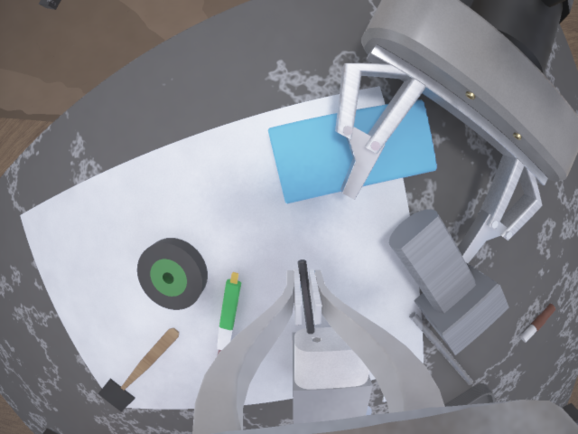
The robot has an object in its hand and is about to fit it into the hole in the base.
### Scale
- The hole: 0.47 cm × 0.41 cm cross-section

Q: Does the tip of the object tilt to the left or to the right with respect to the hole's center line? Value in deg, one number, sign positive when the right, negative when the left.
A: 7

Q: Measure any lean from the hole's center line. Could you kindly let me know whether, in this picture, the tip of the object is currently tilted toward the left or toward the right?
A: The tip is tilted toward the right.

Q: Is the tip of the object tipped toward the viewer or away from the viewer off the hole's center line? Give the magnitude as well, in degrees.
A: away, 1 deg

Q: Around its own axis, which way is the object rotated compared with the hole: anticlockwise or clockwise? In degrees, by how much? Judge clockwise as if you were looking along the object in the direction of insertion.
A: Can't tell exactly from this view: somewhere between 20 deg clockwise and 29 deg anticlockwise. A closer look or another angle would help.

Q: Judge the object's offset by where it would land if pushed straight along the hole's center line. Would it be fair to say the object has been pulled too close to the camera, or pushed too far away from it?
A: pushed

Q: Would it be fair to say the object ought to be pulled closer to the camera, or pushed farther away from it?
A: pulled

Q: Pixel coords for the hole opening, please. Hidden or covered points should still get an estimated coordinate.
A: (316, 339)

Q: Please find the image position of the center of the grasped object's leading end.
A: (310, 332)

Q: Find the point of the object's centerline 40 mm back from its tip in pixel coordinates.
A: (302, 262)

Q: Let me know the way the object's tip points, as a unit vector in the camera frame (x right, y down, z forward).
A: [0.13, 0.97, 0.20]

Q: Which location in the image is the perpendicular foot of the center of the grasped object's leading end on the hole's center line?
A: (316, 338)

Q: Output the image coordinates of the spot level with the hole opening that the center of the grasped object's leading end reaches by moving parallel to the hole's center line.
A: (310, 332)

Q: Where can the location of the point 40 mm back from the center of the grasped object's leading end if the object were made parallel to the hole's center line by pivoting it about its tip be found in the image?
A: (312, 261)
